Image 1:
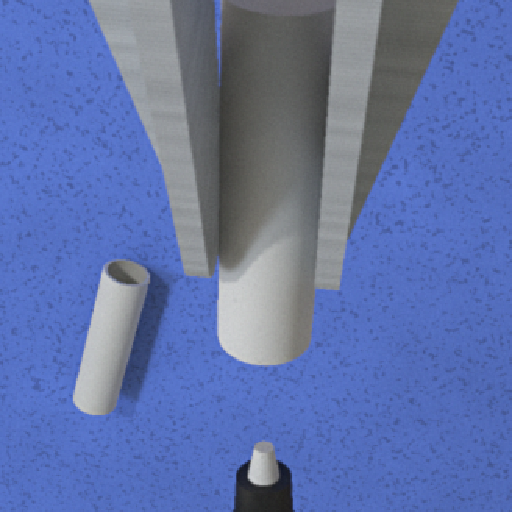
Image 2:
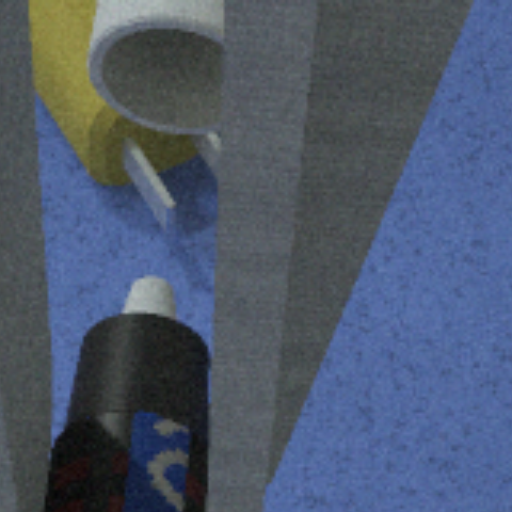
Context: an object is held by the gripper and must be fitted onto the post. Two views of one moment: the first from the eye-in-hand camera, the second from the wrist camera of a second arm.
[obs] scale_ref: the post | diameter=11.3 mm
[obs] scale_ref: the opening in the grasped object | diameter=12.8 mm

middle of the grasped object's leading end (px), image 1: (264, 335)
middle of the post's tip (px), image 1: (264, 447)
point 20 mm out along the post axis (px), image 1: (264, 351)
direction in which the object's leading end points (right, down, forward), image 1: [-0.05, 0.75, 0.66]
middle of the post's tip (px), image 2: (152, 291)
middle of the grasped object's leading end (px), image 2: (175, 79)
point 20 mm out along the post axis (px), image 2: (173, 105)
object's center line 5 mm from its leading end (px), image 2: (184, 31)
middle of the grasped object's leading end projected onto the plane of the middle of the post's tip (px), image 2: (152, 291)
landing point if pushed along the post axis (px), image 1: (263, 447)

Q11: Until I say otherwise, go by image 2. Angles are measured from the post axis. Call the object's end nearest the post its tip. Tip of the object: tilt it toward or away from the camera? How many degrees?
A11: Toward, 9°

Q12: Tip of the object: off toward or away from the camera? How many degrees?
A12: Away, 9°

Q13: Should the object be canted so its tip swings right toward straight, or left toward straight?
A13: Right

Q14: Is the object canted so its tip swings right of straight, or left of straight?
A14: Left
